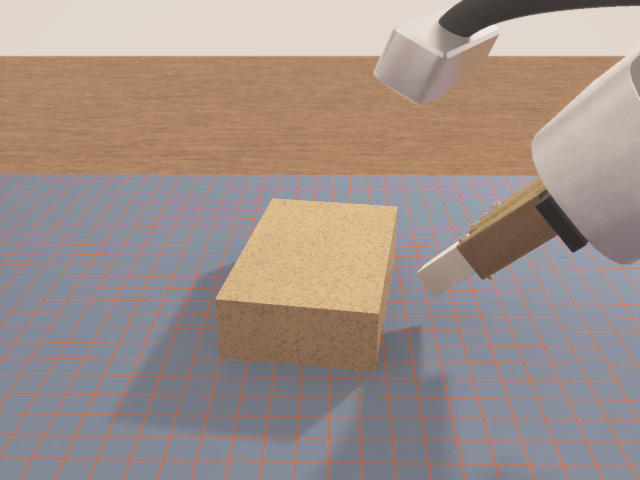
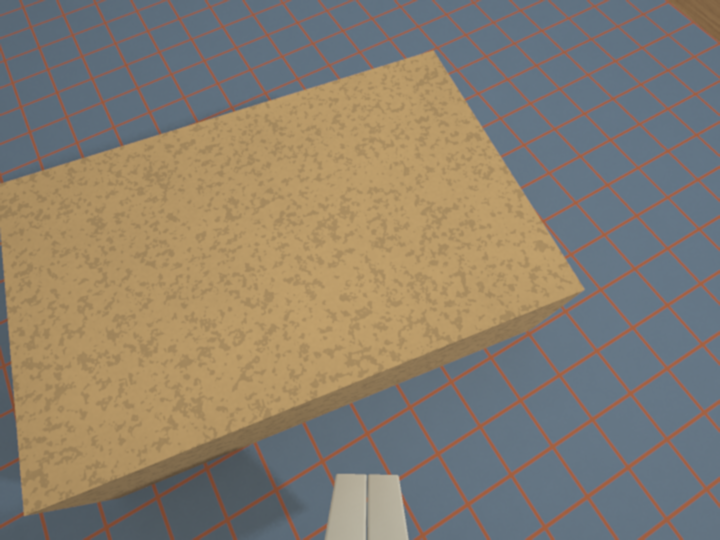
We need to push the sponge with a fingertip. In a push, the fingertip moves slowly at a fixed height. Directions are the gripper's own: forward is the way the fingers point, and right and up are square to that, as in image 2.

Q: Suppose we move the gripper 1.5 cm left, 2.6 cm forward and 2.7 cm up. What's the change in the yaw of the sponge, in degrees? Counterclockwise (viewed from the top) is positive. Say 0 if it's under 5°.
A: 0

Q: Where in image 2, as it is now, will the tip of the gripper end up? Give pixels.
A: [301, 316]

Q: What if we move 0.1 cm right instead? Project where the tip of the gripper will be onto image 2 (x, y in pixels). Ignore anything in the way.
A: [373, 503]
